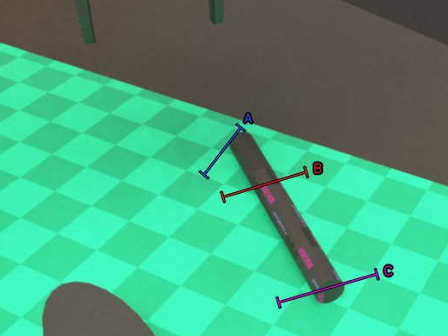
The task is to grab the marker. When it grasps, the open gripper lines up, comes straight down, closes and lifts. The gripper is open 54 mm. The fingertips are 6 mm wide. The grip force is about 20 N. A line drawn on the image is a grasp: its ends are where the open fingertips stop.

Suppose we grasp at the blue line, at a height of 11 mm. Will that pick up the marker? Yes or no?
No
